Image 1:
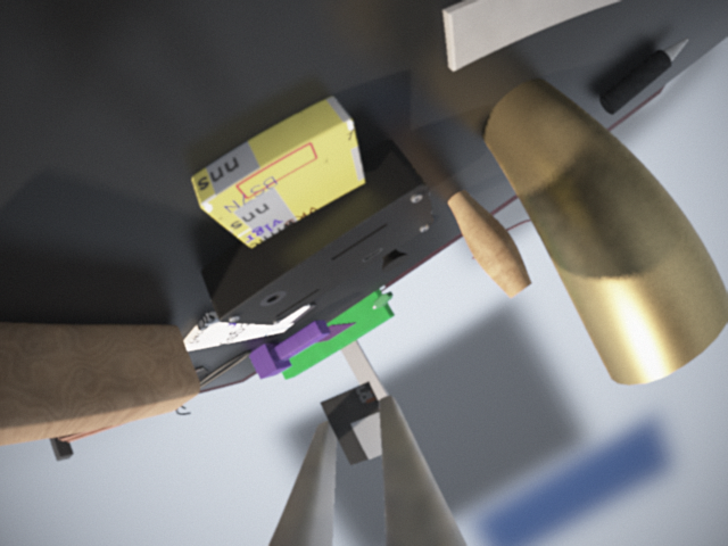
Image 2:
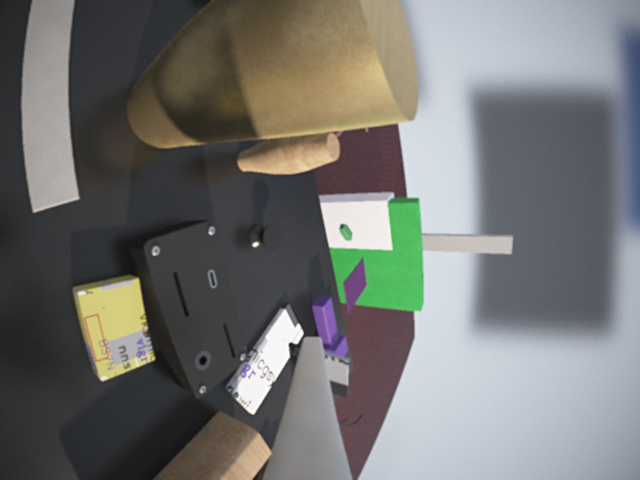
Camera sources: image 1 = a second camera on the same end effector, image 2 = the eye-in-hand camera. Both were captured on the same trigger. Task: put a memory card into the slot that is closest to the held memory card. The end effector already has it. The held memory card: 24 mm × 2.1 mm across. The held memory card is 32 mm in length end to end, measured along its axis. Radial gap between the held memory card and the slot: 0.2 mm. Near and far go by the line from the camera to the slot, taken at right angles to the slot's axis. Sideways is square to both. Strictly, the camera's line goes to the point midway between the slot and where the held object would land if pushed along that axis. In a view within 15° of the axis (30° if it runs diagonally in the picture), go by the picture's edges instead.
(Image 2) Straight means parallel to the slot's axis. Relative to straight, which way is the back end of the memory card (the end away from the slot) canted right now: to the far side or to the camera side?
Far side
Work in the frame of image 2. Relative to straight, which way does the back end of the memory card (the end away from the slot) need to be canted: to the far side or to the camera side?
Camera side
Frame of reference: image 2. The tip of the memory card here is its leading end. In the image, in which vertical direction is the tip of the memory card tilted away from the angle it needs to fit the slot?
Up
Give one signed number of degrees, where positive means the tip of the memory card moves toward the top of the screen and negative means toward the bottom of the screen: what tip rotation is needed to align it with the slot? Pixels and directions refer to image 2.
-3
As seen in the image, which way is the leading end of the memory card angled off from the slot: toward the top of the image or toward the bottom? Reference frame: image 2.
top
